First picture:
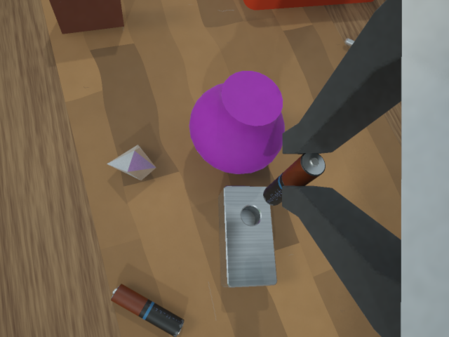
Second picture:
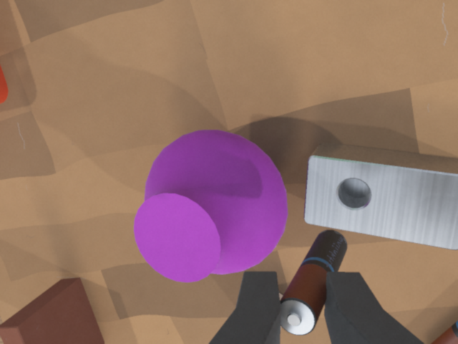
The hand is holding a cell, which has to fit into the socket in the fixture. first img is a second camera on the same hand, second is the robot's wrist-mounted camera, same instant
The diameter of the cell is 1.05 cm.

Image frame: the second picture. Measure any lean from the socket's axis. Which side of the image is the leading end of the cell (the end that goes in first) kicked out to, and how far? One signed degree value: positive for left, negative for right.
-2°
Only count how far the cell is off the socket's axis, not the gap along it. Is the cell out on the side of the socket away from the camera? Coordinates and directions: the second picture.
Yes
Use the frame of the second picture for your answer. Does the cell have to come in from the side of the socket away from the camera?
Yes
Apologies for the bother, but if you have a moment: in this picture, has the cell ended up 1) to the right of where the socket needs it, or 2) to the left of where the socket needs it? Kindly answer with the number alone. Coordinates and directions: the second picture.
2
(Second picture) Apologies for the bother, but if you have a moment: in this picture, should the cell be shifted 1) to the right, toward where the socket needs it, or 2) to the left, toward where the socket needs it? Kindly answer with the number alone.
1
